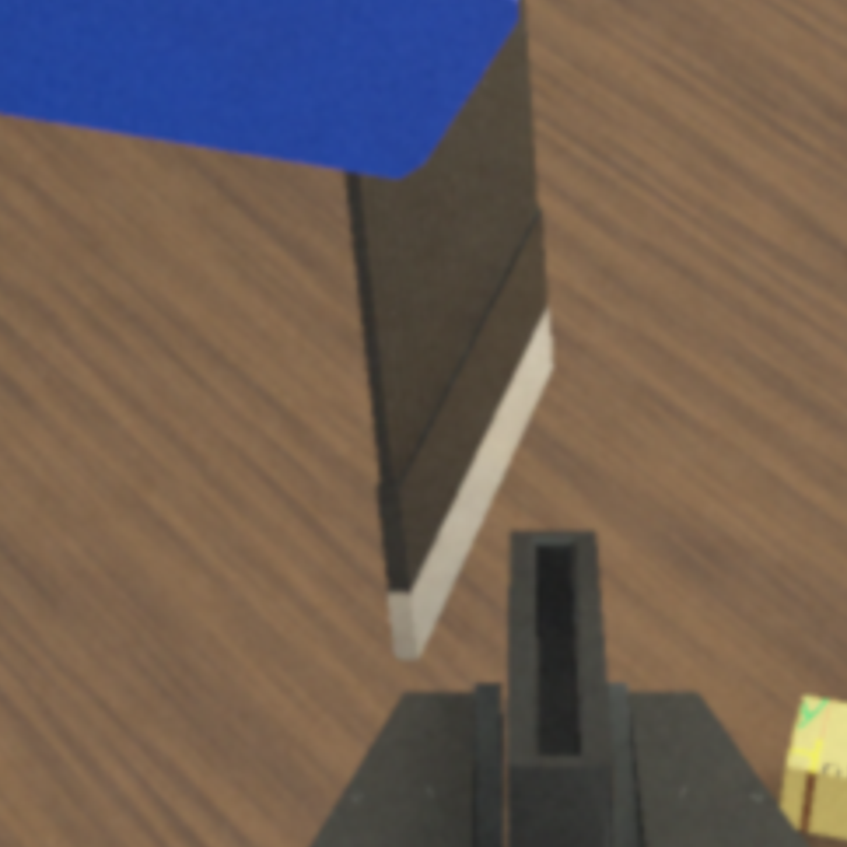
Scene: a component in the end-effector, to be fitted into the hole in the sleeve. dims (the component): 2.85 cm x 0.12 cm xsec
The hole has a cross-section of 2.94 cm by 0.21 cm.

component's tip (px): [479, 501]
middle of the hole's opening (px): [556, 634]
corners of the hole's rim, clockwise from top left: [535, 538], [571, 538], [581, 752], [537, 752]
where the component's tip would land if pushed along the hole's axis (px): [479, 600]

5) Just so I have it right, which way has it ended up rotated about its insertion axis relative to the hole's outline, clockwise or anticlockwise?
Clockwise

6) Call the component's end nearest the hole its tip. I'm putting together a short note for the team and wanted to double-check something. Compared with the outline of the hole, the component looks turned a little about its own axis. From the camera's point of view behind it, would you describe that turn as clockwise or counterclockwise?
Clockwise

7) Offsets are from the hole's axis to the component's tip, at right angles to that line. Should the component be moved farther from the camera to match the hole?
No

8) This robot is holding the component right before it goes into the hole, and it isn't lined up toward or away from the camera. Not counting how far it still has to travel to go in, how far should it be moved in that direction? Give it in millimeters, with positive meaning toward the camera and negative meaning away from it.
+4.8 mm

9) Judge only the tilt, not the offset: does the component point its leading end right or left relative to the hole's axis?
right

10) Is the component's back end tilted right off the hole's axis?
no

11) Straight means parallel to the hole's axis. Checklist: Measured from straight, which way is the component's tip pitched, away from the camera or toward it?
The tip is pitched 13.9° away from the camera.

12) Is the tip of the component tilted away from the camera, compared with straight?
Yes
